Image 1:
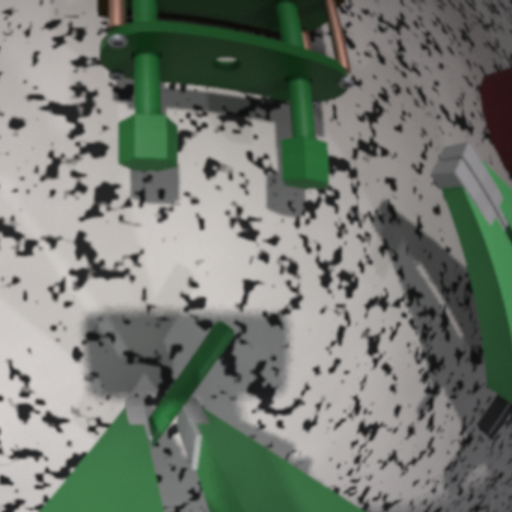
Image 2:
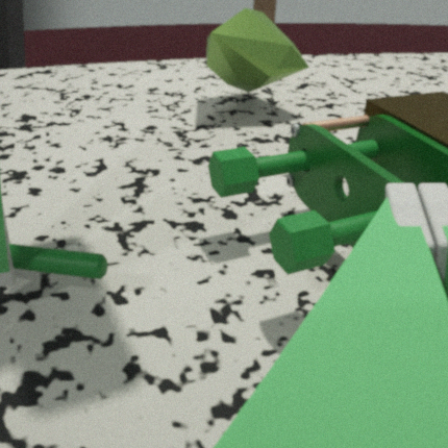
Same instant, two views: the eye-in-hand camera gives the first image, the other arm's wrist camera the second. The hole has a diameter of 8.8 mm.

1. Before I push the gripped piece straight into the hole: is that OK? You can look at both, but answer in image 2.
No. Tilt the gripped piece's back end 15° toward the bottom of the picture and 27° toward the viewer, pivoting on its tip. Shift the gripped piece 10.1 mm toward the top of the picture and 2.8 mm toward the viewer. Then slide it straight in.
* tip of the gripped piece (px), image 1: (227, 325)
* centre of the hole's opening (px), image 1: (227, 64)
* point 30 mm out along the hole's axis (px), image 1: (232, 148)
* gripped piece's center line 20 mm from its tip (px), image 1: (194, 373)
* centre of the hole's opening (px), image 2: (340, 188)
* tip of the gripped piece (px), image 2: (105, 266)
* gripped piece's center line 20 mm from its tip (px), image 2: (46, 260)
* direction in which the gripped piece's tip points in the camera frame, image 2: [1.00, 0.05, 0.05]
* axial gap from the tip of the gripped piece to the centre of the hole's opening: 86.4 mm
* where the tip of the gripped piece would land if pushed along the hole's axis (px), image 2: (342, 216)
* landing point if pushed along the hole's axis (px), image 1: (228, 78)
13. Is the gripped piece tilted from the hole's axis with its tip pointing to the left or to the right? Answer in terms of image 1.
right
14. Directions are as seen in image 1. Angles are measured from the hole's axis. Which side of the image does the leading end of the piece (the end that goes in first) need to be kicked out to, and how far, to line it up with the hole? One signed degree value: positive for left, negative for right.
29°
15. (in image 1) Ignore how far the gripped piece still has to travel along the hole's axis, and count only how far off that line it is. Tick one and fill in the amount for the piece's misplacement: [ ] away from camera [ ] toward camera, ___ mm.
Away from camera, 10.4 mm
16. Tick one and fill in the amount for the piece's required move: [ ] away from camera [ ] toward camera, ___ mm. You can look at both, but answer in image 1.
Toward camera, 10.4 mm
